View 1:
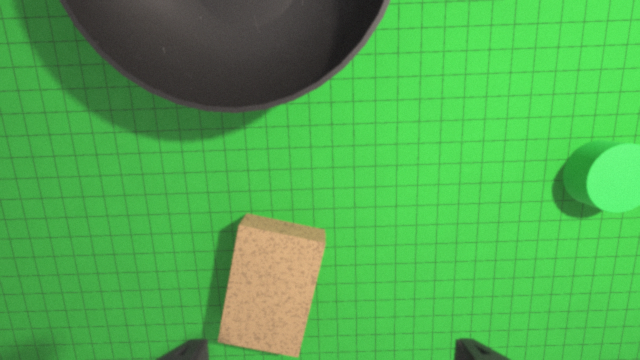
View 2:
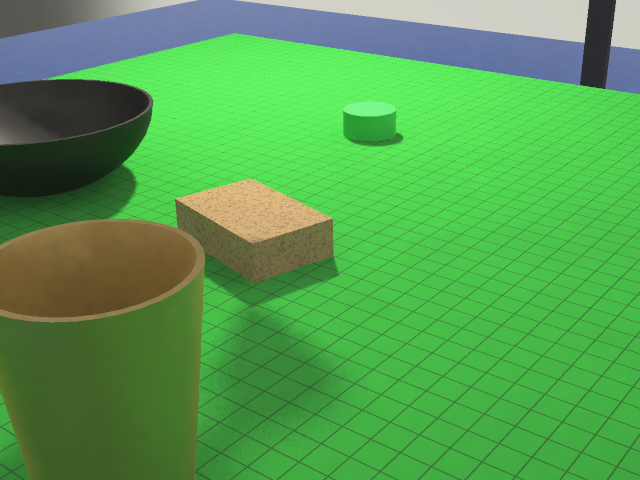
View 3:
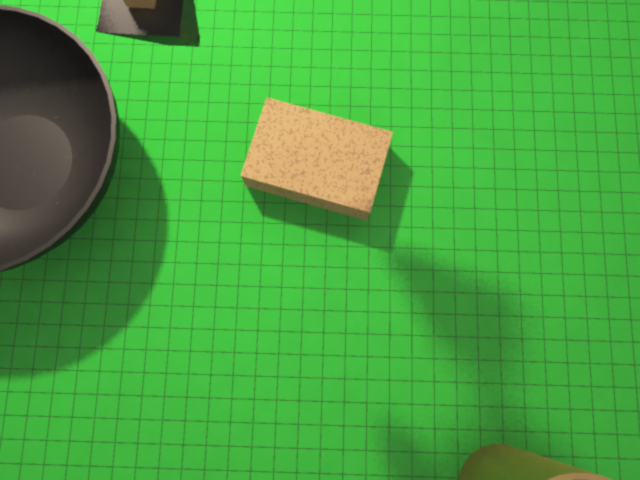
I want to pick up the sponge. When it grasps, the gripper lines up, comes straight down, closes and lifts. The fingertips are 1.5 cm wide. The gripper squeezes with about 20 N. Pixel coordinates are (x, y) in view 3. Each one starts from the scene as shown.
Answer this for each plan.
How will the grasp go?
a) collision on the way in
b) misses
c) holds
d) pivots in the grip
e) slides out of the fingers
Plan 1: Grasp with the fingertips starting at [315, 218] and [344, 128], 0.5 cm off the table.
c
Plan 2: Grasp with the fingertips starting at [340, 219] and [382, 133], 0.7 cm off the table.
c
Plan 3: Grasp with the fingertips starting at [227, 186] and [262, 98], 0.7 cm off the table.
e
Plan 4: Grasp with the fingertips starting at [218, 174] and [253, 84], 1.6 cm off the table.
b
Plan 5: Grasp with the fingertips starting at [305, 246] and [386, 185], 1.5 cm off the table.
a
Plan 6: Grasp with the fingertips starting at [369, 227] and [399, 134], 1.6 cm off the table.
c
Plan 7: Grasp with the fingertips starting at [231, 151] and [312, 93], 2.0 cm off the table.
e
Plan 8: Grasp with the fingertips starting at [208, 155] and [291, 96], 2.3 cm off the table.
e
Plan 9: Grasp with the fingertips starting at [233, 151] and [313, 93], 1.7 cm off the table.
e
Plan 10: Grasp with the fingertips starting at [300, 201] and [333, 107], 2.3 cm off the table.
c
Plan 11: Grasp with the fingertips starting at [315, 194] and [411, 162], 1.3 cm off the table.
a
